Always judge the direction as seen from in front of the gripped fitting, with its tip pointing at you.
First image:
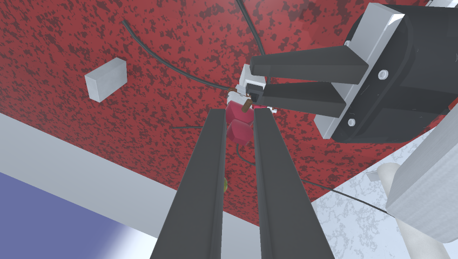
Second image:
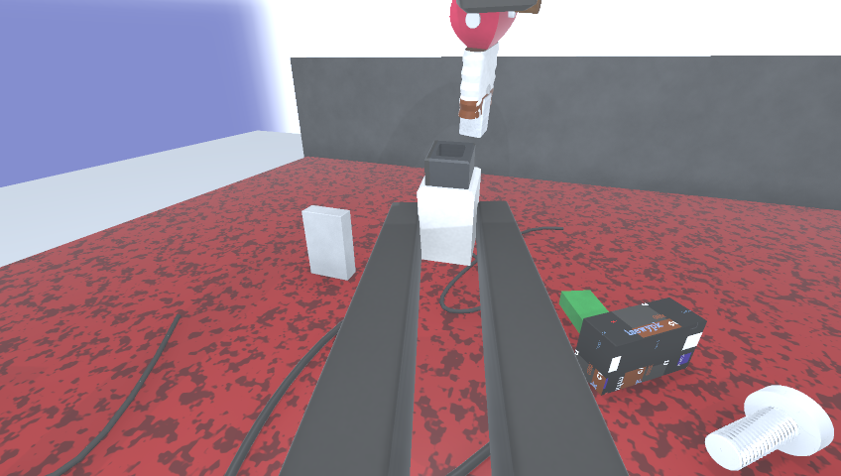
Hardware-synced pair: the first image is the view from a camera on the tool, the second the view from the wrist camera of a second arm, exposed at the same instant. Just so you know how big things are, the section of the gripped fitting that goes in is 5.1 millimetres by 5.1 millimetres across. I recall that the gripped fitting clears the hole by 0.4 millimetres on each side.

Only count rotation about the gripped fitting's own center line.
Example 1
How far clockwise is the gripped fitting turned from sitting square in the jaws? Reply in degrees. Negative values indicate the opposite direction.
-27

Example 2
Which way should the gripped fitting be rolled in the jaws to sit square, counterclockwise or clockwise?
Clockwise
